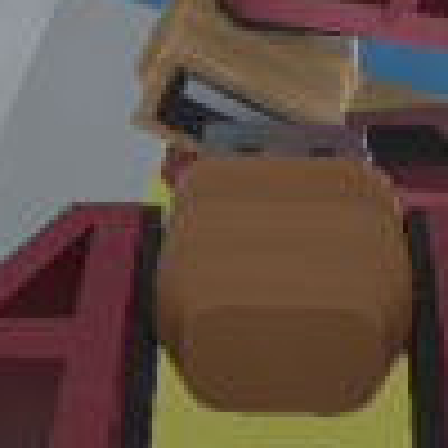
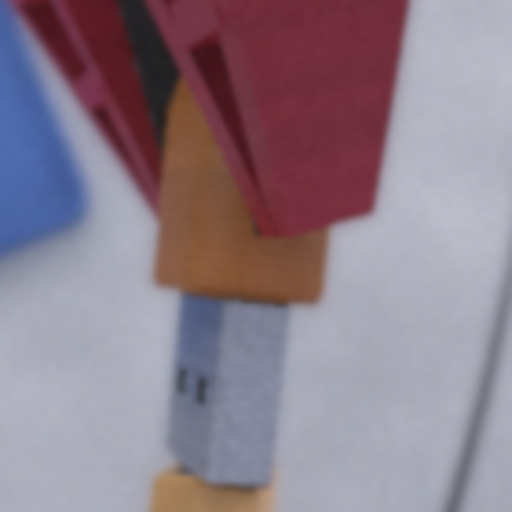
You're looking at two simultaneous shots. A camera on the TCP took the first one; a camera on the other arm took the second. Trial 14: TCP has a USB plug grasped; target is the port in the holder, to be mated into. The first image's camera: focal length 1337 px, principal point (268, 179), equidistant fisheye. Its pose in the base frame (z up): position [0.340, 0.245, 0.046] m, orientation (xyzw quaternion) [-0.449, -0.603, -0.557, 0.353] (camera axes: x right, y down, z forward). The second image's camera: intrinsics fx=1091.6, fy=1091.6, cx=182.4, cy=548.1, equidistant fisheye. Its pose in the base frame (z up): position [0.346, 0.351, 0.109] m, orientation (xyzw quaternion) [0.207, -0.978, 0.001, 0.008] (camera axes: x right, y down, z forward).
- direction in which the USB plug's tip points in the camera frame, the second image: [-0.10, 0.96, 0.24]
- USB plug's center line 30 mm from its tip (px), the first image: (282, 352)
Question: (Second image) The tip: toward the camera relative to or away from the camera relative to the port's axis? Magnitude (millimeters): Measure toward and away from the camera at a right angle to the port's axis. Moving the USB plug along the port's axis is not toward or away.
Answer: toward, 4.0 mm
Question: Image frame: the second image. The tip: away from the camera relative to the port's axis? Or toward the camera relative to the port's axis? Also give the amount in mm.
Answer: toward, 4.0 mm
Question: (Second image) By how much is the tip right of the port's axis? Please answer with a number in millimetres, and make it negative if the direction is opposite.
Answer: -0.5
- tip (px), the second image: (213, 469)
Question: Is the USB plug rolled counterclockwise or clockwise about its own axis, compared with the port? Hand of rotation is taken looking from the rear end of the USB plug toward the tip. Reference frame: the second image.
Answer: counterclockwise
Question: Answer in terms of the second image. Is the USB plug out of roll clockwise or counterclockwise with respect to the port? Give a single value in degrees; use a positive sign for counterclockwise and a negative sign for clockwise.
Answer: 25
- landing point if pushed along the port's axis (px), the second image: (213, 474)
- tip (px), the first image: (284, 151)
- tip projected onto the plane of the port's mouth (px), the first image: (284, 149)
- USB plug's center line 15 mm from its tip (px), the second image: (237, 252)
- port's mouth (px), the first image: (237, 127)
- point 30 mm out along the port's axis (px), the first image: (201, 314)
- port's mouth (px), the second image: (221, 467)
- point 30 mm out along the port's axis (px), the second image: (266, 60)
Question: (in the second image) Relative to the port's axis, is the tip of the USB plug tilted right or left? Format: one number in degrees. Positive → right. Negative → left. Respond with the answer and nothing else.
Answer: 0
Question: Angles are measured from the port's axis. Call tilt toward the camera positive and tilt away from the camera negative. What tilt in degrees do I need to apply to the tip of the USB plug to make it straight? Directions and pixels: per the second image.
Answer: +2°
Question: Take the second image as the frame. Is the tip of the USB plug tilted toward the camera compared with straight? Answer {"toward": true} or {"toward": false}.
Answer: {"toward": false}
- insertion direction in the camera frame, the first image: [0.04, -0.38, 0.92]
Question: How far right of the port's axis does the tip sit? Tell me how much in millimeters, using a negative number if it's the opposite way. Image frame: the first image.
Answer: 3.8
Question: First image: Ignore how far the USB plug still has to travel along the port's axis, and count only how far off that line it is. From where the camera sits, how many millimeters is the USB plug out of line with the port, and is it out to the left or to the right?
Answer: 3.8 mm, to the right
